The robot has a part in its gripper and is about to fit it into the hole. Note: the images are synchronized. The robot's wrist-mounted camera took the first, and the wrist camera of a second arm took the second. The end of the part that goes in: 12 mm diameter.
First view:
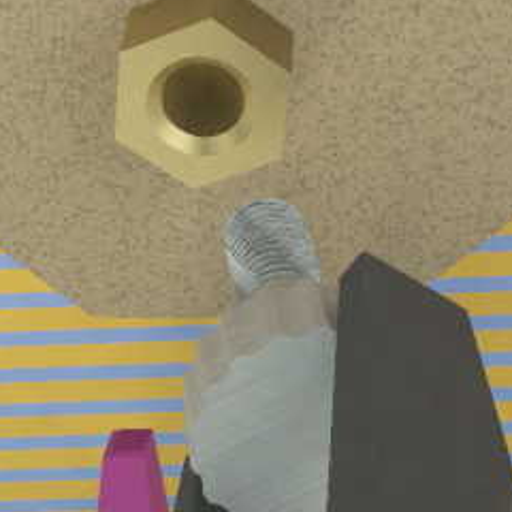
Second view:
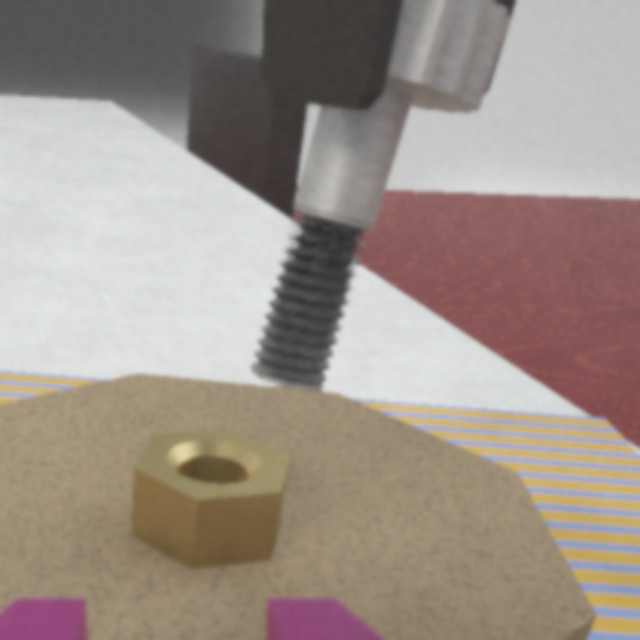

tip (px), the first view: [264, 233]
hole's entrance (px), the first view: [202, 107]
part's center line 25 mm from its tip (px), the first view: [287, 321]
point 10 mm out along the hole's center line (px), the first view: [197, 143]
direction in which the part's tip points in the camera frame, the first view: [-0.15, -0.53, 0.83]
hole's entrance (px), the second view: [214, 461]
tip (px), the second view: [286, 380]
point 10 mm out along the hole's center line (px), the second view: [219, 407]
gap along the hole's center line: 19.3 mm
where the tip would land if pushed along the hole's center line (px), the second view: [270, 491]
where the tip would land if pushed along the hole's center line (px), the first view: [268, 160]
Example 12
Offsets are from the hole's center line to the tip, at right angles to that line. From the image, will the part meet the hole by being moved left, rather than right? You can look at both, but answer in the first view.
Yes
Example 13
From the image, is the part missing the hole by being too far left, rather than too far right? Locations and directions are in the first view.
No
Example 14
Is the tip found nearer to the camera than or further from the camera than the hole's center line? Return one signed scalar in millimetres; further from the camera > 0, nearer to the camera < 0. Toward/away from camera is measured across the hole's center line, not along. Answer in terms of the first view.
7.9
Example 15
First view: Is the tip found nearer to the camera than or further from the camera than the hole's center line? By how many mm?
7.9 mm further
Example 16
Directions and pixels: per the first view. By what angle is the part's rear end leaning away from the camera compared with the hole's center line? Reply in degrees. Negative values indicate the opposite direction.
-9.2
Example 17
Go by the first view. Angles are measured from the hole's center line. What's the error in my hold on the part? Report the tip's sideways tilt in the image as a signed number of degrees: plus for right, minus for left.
-7.6°
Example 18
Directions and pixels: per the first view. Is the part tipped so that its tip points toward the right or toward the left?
Its tip points toward the left.
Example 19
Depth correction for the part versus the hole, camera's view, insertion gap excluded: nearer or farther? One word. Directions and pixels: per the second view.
farther
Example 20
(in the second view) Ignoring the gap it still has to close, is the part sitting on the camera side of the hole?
Yes
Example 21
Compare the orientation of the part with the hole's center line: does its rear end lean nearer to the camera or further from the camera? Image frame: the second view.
further
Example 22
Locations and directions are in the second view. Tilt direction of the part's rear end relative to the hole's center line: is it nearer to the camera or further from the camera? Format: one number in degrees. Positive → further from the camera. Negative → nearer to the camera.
8.6
